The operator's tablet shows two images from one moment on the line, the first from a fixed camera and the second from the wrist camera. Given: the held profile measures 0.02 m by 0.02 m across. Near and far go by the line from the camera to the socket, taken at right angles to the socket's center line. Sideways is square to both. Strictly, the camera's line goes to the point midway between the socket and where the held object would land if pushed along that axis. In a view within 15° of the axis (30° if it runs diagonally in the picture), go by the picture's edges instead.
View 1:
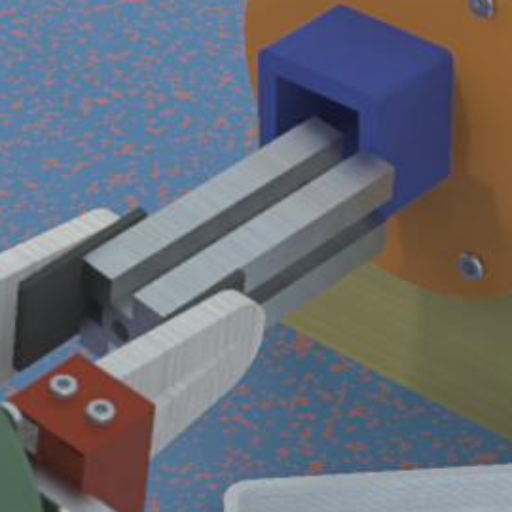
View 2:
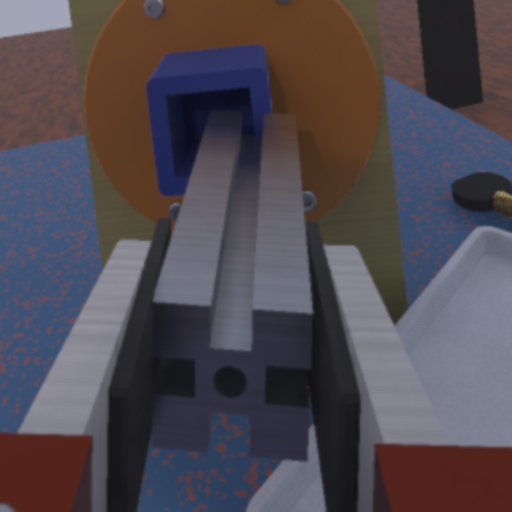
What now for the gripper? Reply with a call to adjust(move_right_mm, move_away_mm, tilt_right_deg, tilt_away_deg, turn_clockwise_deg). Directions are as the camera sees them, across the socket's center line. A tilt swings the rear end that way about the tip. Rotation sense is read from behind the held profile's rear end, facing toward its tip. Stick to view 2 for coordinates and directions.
adjust(-10.0, -3.3, 2, -2, -8)
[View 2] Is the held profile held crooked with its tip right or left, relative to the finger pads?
right
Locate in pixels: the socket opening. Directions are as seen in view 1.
(316, 139)
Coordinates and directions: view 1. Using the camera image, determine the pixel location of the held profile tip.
(349, 183)
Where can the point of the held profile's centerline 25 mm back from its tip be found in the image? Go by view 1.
(256, 243)
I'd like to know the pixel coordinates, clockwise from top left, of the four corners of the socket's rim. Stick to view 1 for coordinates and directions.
(275, 74), (359, 111), (358, 203), (276, 165)
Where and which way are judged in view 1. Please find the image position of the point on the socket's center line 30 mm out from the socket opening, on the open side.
(208, 208)
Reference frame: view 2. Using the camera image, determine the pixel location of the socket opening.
(212, 132)
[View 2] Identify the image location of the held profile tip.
(252, 153)
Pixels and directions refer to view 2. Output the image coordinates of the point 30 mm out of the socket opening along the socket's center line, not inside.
(198, 201)
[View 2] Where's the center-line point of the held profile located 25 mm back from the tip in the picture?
(245, 217)
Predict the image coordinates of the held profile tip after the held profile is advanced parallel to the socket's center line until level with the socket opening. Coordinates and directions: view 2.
(252, 150)
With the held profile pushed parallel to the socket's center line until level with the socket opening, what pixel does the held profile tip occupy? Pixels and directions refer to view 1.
(353, 180)
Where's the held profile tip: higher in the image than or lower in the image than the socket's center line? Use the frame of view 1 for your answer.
lower
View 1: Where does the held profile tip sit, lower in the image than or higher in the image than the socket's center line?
lower
